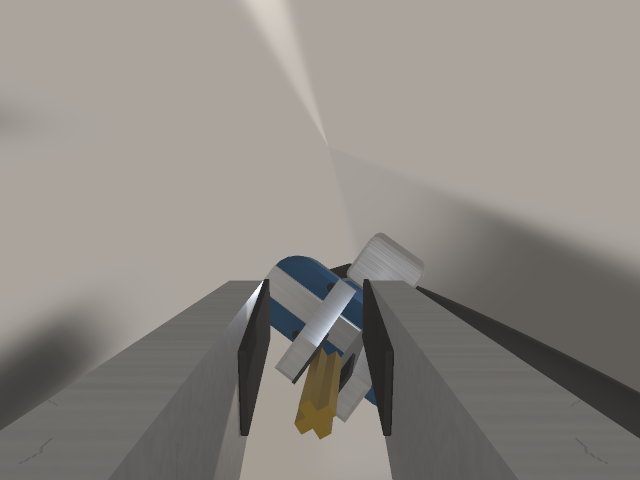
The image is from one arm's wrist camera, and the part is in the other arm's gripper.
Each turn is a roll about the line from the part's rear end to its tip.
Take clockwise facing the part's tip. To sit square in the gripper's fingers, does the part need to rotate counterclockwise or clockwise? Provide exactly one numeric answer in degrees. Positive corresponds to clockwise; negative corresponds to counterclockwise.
-23.1
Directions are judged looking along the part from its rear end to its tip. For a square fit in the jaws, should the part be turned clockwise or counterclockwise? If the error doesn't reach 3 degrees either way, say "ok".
clockwise
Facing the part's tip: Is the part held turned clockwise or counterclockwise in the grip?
clockwise
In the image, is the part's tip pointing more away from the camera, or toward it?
toward
